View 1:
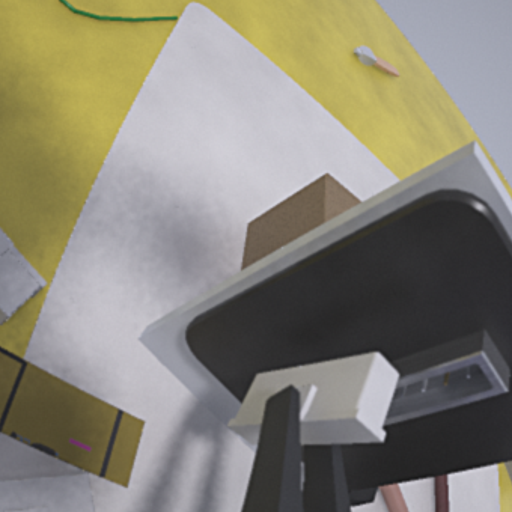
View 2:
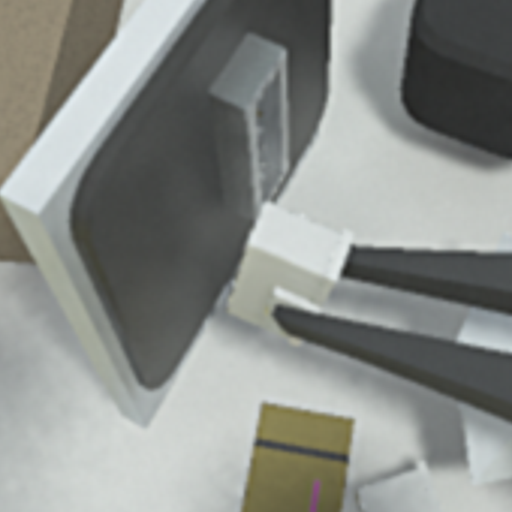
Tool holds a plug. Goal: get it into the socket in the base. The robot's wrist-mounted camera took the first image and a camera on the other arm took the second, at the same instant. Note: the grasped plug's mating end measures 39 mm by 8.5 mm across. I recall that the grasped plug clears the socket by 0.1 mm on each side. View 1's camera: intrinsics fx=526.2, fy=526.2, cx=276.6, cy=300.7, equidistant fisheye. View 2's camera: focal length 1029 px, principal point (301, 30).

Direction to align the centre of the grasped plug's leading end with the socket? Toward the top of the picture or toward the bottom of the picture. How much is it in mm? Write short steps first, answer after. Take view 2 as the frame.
Leading end at (243, 259), socket at (270, 143)
Gap along the axis ≈ 3.6 mm
Pushed straight in, it lands at (226, 251)
Its miss has a component of 116.4 px toward the bottom of the picture
Scale that way ≈ 5.56 px/mm
Offset = 116.4 / 5.56 = 20.9 mm
Final answer: up, 20.9 mm
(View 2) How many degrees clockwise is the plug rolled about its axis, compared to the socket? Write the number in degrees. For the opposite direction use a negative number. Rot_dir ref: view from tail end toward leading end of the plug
1
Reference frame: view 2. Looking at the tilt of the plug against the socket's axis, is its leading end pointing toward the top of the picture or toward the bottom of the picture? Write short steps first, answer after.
Leading end at (243, 259)
10 mm back along its center line: (294, 281)
If it were straight, that would be at (292, 284)
The difference has a component of 2.8 px toward the top of the picture
At about 5.66 px/mm, that's 2.8 / 5.66 = 0.5 mm
Its tail end leans asin(0.5 / 10) = 3° that way, so its leading end points toward the bottom of the picture
Final answer: down
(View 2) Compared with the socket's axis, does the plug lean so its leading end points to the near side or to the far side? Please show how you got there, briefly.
If it were straight, the plug would be seen about 77° from end-on
It's seen about 88° from end-on
Its tail end leans 88 - 77 = 11° to the far side, so its leading end points to the near side
Final answer: near side
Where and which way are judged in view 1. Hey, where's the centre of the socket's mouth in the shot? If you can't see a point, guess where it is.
(411, 398)
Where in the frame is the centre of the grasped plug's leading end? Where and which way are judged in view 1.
(321, 374)
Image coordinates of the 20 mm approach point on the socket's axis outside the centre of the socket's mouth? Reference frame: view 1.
(393, 468)
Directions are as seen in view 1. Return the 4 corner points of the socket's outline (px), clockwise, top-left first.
(336, 405), (477, 362), (494, 388), (356, 426)
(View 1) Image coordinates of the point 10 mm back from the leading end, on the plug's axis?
(306, 411)
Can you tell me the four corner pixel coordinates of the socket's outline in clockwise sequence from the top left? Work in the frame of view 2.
(280, 67), (283, 173), (262, 208), (255, 106)
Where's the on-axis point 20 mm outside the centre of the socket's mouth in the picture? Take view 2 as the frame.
(370, 189)
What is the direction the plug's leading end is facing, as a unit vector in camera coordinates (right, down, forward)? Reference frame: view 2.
[-0.92, -0.38, 0.07]
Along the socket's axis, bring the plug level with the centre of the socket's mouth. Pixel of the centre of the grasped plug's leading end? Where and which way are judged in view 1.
(326, 363)
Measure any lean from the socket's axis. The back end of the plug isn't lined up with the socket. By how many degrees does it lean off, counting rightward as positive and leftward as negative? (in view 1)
-2°
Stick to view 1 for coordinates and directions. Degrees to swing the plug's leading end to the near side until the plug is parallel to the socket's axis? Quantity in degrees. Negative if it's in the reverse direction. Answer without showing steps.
-11
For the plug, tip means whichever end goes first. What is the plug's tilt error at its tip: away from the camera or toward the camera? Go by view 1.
The tip is off by 11° toward the camera.
